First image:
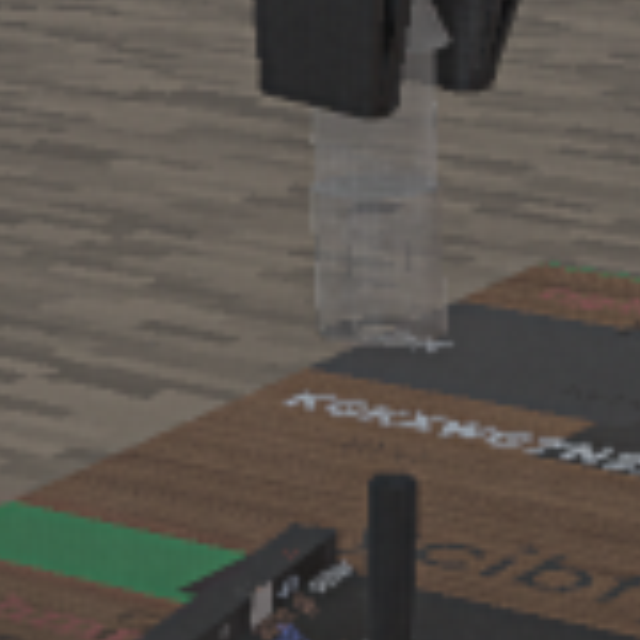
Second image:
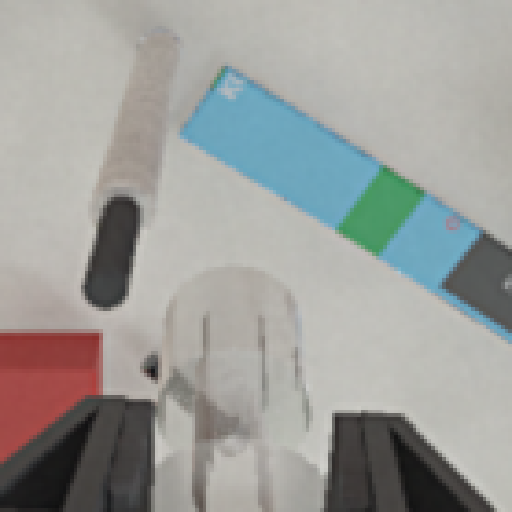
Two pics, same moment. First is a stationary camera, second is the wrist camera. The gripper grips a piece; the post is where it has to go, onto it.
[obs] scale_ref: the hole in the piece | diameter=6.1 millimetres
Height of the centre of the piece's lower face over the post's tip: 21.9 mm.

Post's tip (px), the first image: (393, 476)
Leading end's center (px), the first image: (381, 332)
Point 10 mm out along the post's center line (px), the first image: (395, 393)
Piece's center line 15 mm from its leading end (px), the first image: (376, 200)
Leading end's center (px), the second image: (233, 325)
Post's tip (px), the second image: (104, 291)
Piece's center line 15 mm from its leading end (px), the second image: (233, 404)
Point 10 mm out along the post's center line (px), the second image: (96, 327)
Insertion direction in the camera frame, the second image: [0.00, -0.57, 0.82]
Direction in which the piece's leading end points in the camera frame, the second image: [0.00, -0.61, 0.79]
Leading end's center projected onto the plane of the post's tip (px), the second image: (232, 245)
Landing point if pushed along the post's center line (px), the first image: (376, 519)
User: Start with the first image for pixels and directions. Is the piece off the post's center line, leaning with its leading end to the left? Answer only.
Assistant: No
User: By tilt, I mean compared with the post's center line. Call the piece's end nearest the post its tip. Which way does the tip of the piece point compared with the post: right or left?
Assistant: Right
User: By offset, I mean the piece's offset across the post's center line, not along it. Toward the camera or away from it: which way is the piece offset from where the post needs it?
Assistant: Toward
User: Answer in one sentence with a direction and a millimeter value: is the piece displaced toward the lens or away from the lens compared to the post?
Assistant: It is displaced 16 mm toward the lens.
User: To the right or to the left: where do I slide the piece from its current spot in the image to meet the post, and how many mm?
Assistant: To the right, 2 mm
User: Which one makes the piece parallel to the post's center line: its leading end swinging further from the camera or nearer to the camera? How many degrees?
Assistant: 1° further
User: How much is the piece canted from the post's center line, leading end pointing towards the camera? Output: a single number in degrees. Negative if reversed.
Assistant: 1
